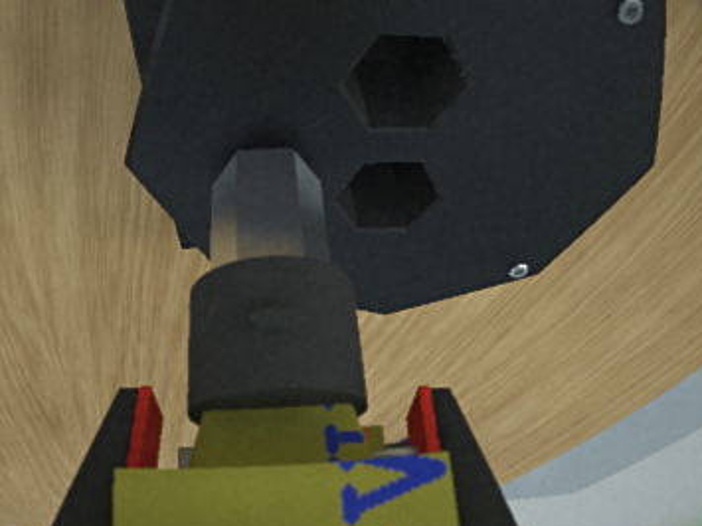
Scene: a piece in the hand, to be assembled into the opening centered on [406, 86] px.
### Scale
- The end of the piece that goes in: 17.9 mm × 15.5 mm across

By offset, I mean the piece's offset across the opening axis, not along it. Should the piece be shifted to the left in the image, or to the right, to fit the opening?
It should be shifted to the right.
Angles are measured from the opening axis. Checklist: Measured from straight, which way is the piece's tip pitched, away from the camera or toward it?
The tip is pitched 6° toward the camera.
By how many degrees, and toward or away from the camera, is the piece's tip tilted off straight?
6 degrees, toward the camera.
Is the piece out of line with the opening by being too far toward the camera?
No
